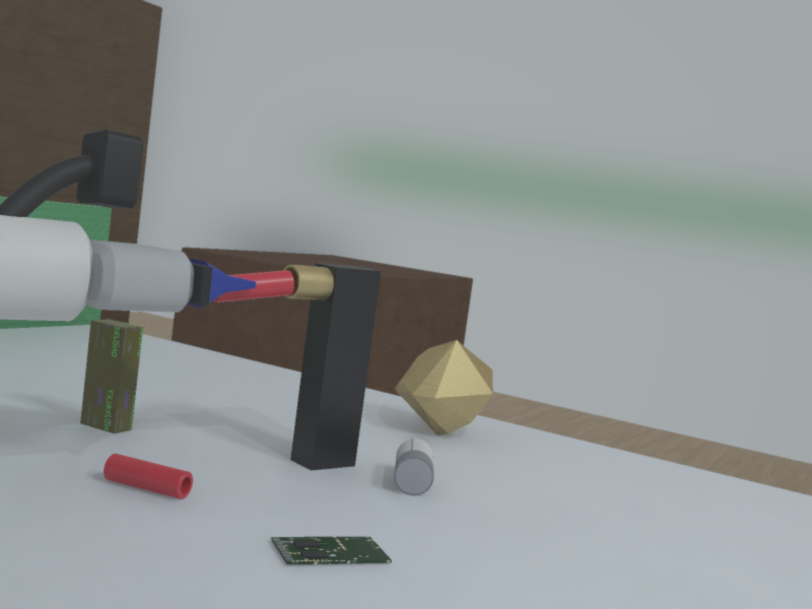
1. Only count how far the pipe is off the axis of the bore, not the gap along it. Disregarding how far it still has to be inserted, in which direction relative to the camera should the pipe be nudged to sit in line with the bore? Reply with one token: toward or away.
away
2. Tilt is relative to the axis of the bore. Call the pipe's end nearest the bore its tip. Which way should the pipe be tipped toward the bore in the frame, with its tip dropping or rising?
dropping
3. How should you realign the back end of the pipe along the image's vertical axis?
Tilt it up
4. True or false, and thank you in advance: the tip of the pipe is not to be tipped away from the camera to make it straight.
False
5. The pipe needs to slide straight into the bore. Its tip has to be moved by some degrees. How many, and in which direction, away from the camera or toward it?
8.3 degrees, away from the camera.
